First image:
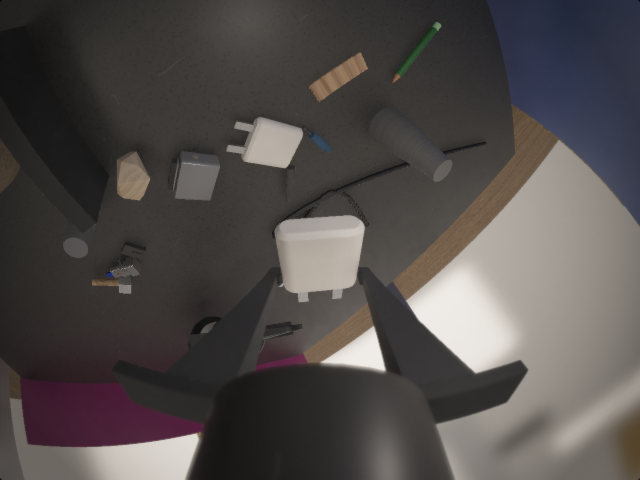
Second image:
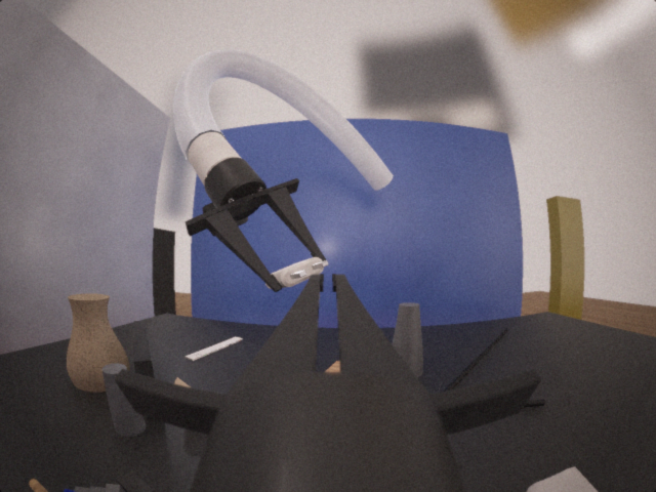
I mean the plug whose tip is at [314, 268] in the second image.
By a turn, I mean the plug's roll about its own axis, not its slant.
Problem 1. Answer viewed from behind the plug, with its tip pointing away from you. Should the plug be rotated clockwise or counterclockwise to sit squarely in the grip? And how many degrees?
Clockwise, 7°

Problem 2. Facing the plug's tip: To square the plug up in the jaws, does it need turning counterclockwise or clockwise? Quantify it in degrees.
Counterclockwise, 7°

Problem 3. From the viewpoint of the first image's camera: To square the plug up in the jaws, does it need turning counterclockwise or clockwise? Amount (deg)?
Clockwise, 7°

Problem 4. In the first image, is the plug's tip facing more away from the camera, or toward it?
Away
